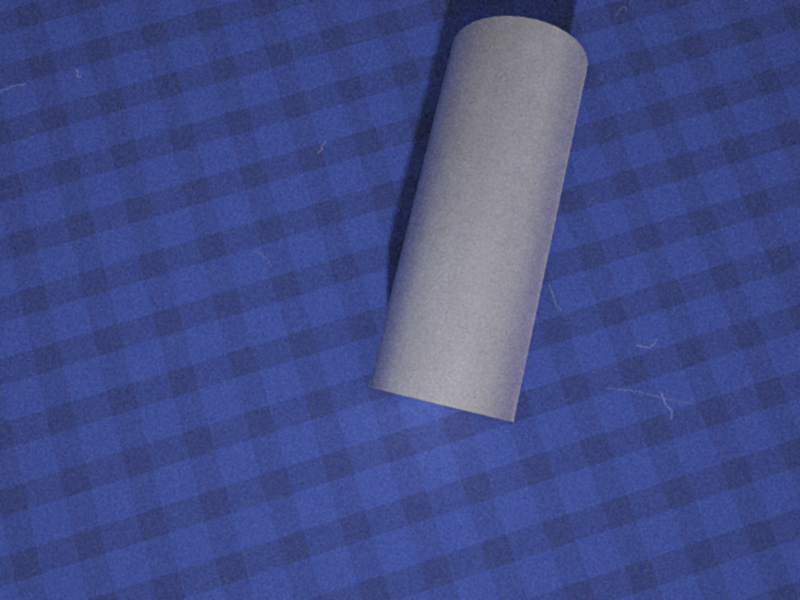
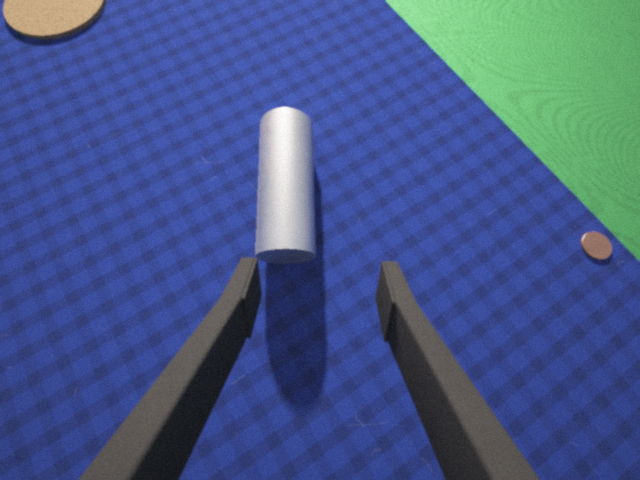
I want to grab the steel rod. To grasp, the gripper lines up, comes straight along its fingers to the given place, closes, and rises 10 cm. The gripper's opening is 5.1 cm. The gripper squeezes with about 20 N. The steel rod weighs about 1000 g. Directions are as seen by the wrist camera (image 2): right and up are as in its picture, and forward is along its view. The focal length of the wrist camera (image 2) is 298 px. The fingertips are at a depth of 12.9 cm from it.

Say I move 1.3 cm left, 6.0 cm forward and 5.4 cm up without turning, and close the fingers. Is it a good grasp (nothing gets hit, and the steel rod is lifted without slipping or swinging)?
No
